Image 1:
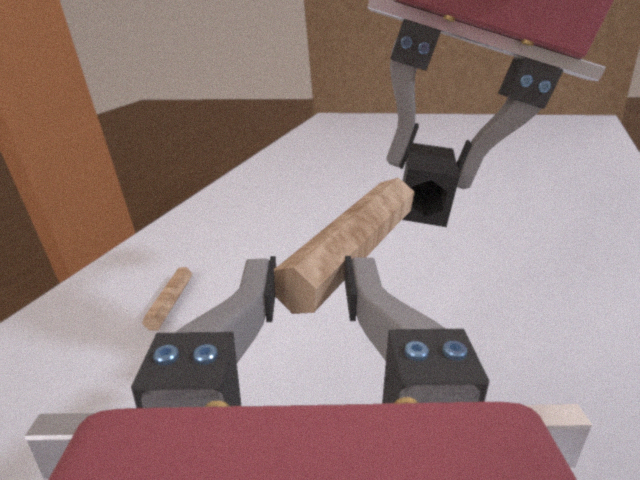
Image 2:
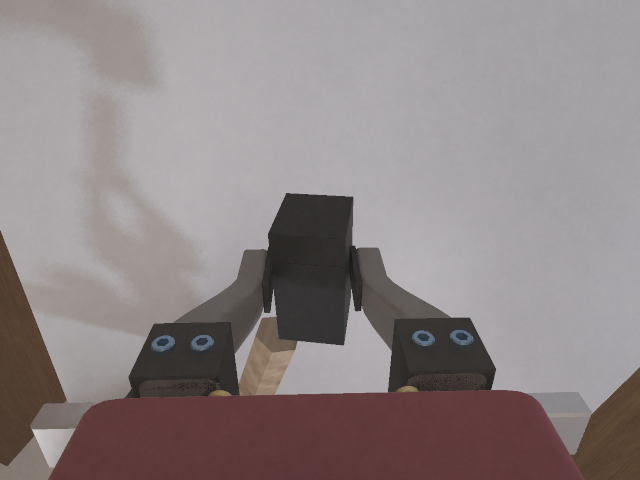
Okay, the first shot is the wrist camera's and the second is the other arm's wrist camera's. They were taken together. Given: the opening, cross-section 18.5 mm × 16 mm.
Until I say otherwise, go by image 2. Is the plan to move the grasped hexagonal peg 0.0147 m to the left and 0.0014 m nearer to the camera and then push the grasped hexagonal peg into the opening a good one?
No. That move goes the wrong way. Swing the grasped hexagonal peg's tail end 17.7° to the right and 8.3° nearer to the camera, pivoting on its tip. Shift the grasped hexagonal peg 0.0147 m to the right and 0.0014 m nearer to the camera. Then slide it straight in.
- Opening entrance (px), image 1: [427, 198]
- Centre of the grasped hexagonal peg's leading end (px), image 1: [395, 196]
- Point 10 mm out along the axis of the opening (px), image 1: [427, 207]
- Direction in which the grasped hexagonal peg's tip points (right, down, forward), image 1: [0.51, -0.43, 0.74]
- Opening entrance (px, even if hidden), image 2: [316, 316]
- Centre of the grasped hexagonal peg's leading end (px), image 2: [278, 333]
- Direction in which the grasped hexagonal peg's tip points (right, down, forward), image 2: [0.30, -0.72, -0.62]
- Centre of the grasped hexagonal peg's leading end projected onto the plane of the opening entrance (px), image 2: [276, 317]
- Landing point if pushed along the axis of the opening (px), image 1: [396, 189]
